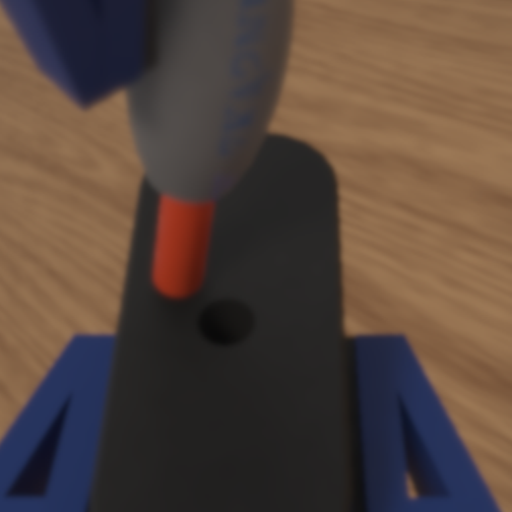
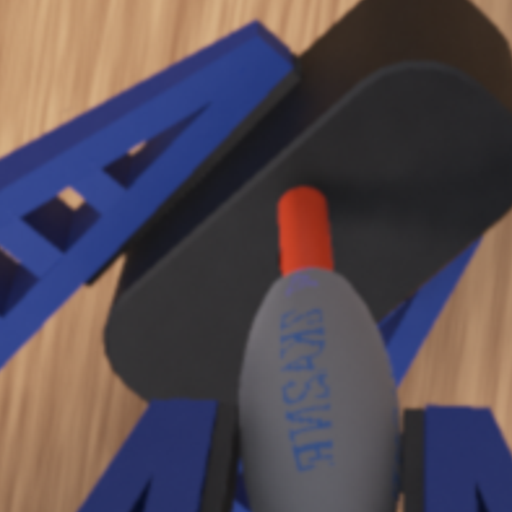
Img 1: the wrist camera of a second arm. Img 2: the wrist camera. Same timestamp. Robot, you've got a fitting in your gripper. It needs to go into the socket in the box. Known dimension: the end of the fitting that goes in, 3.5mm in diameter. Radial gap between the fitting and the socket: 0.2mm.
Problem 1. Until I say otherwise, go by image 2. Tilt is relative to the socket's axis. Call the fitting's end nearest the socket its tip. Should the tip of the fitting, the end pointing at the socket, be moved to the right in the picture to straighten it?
Yes
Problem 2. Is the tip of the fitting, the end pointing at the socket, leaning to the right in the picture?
No
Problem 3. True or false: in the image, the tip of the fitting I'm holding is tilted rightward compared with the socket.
False
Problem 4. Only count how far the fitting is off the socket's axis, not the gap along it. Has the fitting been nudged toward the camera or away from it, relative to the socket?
Toward it
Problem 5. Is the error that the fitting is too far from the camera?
No
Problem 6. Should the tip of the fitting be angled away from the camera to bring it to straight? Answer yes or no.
yes
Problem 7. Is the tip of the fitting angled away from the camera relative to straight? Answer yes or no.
no
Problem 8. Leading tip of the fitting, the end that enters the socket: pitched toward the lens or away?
Toward the lens
